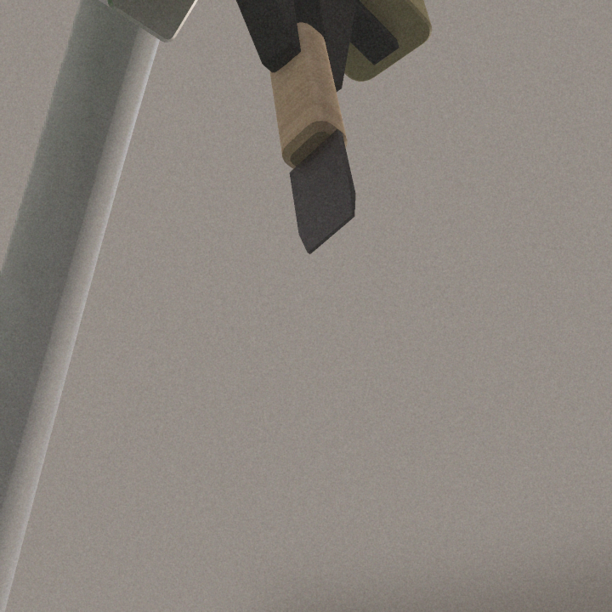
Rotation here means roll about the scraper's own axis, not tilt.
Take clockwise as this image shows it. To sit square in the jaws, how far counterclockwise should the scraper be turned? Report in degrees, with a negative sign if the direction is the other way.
-6
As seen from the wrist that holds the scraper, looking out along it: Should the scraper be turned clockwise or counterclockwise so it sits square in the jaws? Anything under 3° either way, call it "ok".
counterclockwise
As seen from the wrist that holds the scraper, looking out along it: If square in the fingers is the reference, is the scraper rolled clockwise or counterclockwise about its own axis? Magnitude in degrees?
clockwise, 6°
